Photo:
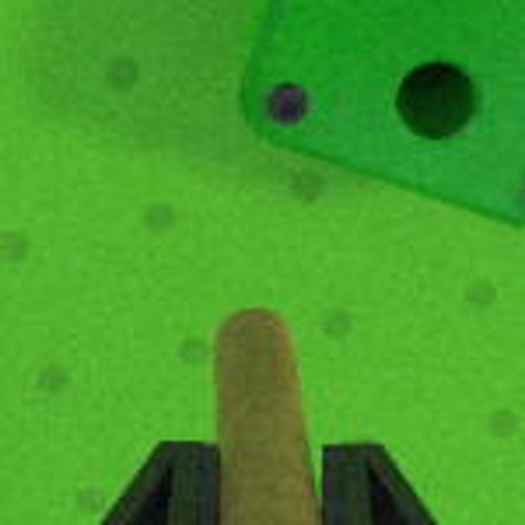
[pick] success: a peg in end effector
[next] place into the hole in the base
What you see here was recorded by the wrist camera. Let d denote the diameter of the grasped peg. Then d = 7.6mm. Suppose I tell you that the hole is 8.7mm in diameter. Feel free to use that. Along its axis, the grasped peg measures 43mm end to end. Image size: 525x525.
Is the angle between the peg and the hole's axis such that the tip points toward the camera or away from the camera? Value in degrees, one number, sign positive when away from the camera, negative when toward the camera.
2

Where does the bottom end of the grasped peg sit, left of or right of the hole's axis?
left

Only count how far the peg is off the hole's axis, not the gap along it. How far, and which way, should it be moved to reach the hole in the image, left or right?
20.9 mm right

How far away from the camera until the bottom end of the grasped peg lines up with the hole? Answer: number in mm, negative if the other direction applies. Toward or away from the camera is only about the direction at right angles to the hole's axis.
-11.6

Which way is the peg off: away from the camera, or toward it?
away

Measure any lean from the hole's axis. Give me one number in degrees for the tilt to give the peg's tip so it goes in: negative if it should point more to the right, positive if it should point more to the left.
-3°

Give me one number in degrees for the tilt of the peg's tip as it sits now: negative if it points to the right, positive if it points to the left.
+3°
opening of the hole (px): (436, 103)
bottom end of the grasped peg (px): (254, 345)
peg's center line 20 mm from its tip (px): (262, 435)
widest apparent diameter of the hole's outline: 81 px
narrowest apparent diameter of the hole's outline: 77 px
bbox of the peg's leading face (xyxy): [213, 307, 294, 382]
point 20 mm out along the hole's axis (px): (453, 161)
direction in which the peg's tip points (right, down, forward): [-0.07, -0.38, 0.92]
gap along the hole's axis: 32.1 mm
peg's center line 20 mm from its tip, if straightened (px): (250, 444)
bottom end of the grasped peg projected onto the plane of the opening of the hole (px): (257, 226)
